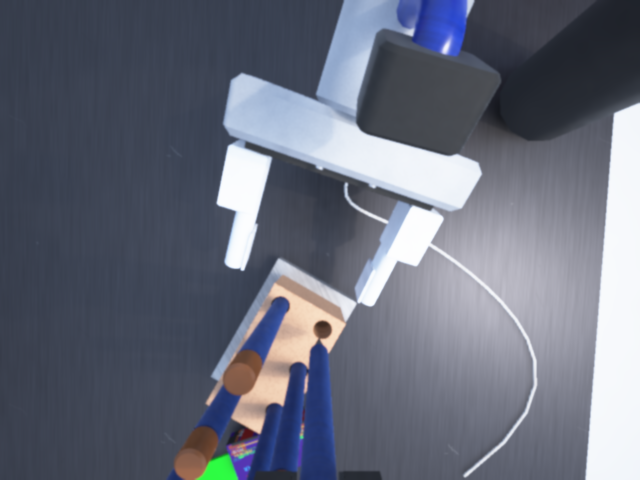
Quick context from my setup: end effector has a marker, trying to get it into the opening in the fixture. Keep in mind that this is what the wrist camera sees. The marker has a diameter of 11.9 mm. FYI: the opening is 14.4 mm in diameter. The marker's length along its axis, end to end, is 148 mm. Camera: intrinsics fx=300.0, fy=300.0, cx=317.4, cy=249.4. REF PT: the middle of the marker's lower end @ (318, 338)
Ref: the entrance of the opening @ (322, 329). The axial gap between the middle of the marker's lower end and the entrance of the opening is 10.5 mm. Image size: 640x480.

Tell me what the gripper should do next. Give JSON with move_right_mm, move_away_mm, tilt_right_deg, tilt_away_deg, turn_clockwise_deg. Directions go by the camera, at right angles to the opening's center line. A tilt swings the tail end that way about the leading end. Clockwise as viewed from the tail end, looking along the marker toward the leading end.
{"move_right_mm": 2.8, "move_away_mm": -3.3, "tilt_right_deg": 0, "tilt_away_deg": -2, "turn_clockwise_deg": 0}
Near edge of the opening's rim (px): (322, 320)
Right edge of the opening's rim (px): (332, 329)
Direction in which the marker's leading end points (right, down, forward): [0.01, -0.08, 1.00]
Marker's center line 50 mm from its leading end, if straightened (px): (319, 369)
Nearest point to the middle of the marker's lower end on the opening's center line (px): (322, 334)
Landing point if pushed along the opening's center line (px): (318, 334)
